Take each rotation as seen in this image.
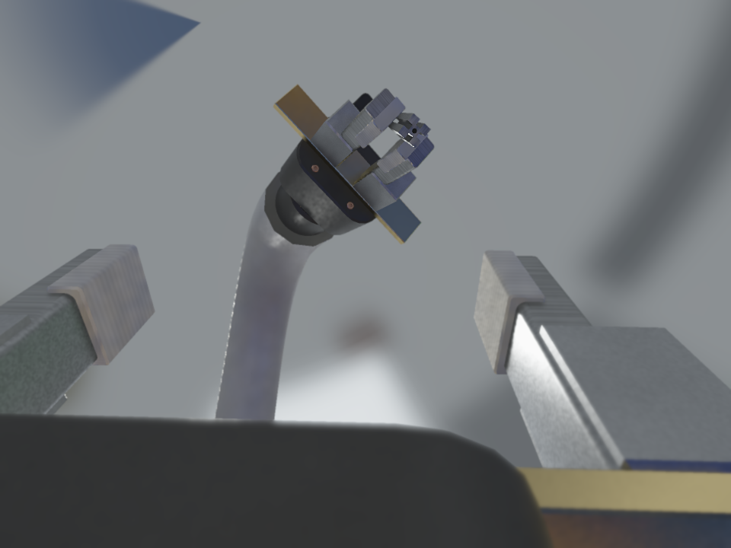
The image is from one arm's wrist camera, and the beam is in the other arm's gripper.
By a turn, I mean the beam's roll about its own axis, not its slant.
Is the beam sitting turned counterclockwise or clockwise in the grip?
counterclockwise
